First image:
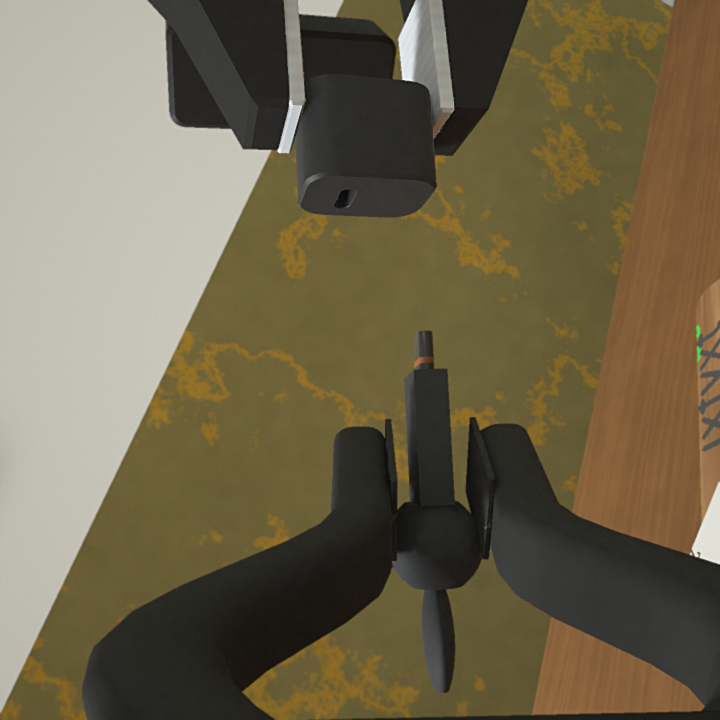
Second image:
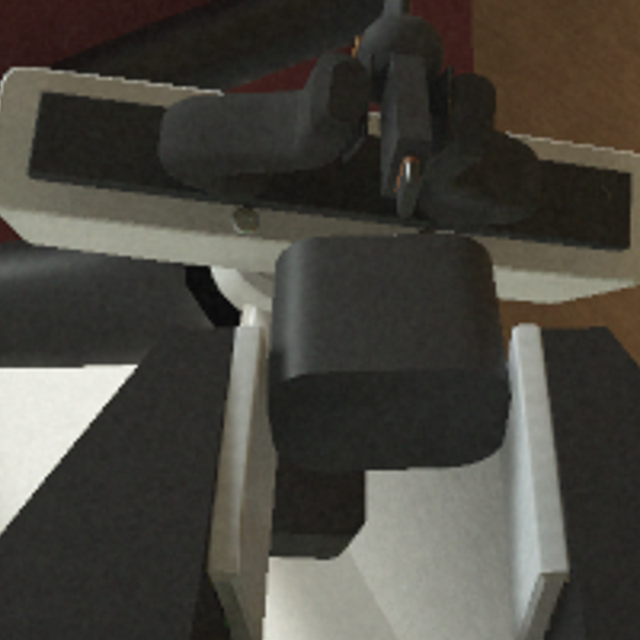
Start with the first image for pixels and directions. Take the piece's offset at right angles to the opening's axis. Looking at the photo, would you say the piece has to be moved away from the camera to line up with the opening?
Yes

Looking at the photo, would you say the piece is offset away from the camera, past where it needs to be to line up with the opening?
No

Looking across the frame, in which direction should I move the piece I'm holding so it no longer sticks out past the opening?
To the left.

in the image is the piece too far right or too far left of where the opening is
too far right

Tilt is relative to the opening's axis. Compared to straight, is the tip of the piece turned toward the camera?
Yes

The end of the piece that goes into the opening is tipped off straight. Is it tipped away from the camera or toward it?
toward

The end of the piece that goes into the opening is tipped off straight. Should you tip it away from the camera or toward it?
away
